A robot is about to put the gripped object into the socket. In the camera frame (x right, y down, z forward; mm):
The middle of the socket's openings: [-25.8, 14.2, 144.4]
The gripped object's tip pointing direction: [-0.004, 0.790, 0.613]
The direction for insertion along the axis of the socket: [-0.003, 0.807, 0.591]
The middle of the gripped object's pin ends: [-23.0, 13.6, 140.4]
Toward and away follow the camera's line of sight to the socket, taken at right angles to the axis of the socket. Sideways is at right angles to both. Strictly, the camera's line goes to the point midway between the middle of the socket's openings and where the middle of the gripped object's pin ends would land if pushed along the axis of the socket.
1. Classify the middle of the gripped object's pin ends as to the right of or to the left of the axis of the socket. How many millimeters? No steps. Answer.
2.0 mm right

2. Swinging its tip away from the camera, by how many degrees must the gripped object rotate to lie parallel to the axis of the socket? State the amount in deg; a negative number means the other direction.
-2

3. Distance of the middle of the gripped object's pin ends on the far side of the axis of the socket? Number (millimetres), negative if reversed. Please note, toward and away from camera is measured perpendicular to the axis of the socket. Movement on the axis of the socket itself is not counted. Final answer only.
-3.4

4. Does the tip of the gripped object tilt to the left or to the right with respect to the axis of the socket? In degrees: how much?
0 degrees
